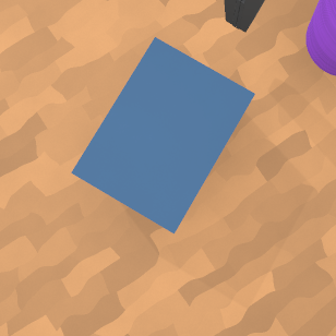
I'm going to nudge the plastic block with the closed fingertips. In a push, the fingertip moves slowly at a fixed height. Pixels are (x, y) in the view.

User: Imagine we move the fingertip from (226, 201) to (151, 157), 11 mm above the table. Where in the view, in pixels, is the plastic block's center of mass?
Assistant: (169, 138)

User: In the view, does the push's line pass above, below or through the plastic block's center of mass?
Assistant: Below it

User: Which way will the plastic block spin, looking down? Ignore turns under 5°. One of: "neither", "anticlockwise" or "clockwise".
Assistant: clockwise
